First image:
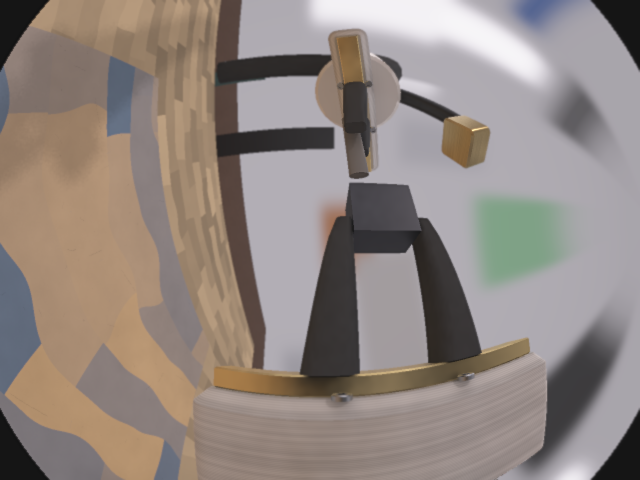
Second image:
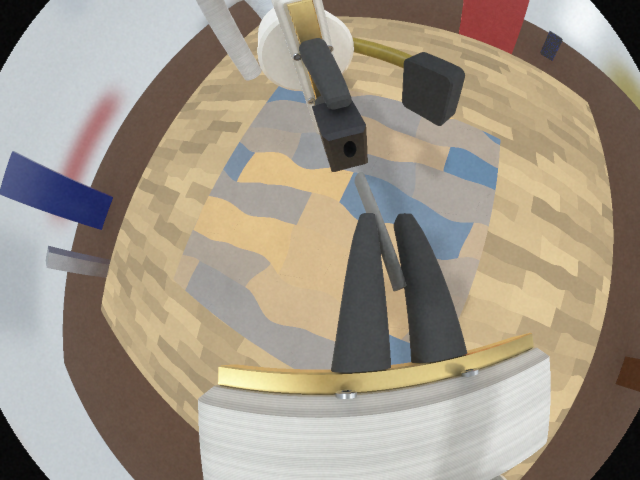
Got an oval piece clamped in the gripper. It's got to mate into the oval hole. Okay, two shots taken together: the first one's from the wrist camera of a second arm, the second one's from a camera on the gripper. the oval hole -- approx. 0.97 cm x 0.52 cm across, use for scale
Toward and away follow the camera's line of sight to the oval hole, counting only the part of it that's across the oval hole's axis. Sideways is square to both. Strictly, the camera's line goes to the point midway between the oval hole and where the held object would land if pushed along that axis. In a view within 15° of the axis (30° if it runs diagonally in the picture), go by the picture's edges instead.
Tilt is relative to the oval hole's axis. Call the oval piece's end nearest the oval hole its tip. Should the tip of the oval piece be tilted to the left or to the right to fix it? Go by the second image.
The tip should be tilted to the right.

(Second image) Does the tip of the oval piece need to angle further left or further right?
Further right

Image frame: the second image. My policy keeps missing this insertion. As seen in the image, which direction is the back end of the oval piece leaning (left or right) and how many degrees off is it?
Right, 2.0 degrees

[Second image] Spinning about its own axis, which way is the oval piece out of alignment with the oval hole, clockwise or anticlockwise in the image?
It's out clockwise.

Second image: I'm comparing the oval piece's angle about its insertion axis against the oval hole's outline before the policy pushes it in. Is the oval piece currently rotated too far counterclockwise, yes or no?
No.

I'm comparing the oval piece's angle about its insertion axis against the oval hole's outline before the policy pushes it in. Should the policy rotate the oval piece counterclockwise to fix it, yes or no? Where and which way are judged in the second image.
Yes.

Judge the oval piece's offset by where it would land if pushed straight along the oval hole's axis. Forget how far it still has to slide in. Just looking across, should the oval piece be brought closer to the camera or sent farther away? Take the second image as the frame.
closer

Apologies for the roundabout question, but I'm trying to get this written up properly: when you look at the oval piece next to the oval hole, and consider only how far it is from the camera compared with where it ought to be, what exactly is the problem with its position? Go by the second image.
It's too far from the camera

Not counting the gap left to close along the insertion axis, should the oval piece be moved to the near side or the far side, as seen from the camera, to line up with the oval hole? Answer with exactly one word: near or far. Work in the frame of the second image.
near
